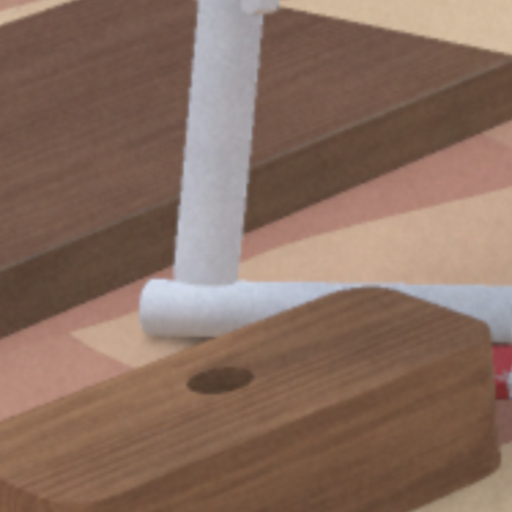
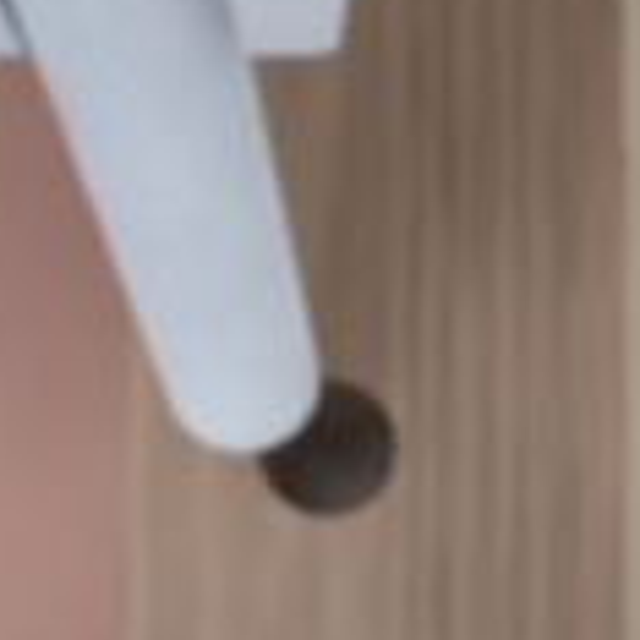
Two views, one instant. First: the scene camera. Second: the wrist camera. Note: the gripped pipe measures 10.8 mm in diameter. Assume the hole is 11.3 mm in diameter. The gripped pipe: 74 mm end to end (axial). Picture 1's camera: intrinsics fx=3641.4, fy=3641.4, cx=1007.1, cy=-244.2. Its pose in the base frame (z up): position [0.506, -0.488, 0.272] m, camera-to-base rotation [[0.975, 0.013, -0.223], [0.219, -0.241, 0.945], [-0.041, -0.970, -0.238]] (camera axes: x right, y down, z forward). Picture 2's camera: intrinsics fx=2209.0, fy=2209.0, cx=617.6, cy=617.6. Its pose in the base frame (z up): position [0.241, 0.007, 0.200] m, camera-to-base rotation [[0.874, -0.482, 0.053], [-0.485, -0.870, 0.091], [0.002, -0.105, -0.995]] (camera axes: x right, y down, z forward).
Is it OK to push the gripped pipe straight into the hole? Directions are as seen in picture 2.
Not yet. Tilt the gripped pipe's upper end 2° left and 11° down in the image, pivoting on its lower end. Shift the gripped pipe 3.9 mm right and 1.8 mm down in the image. Then push it straight in.
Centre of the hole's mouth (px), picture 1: (220, 380)
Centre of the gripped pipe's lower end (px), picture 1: (205, 277)
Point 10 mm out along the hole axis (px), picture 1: (215, 326)
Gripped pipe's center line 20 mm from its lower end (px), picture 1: (216, 163)
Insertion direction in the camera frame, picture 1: [0.04, 0.97, 0.24]
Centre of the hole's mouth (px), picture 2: (327, 448)
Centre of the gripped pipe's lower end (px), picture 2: (243, 380)
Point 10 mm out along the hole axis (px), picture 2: (310, 424)
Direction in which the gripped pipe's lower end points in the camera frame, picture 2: [-0.04, 0.30, 0.95]
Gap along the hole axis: 17.3 mm
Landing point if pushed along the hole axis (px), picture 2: (279, 426)
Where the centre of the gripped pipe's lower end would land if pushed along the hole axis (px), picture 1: (215, 371)
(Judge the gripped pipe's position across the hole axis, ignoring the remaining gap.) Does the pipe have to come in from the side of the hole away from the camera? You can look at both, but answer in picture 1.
Yes
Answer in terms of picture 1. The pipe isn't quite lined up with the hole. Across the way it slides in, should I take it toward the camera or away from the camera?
toward
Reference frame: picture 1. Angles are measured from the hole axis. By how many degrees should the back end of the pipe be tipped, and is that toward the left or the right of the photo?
10°, toward the left.
